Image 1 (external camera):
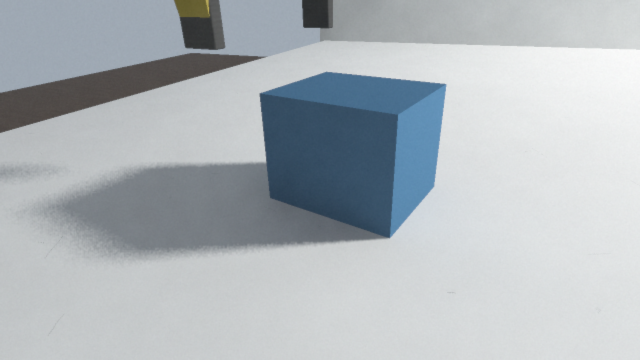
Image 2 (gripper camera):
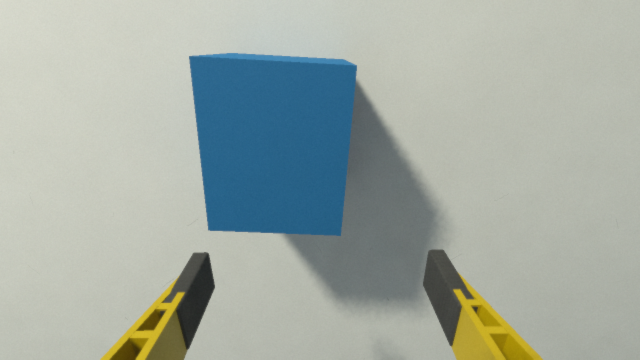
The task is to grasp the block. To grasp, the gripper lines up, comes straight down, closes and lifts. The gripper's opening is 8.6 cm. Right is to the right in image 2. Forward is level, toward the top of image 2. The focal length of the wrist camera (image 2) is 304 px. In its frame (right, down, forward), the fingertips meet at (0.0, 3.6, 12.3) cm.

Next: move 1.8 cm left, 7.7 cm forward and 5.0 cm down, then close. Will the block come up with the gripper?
Yes
